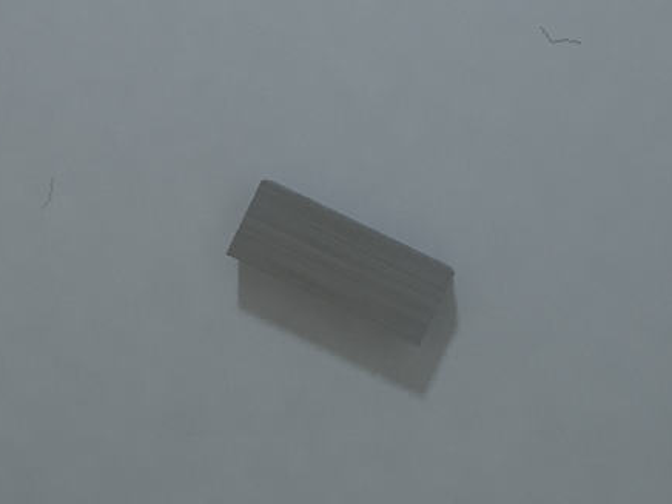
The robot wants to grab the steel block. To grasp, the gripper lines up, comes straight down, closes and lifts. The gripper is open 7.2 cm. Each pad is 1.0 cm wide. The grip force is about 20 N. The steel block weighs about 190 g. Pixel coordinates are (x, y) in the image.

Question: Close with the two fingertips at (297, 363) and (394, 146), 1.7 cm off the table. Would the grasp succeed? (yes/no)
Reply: no
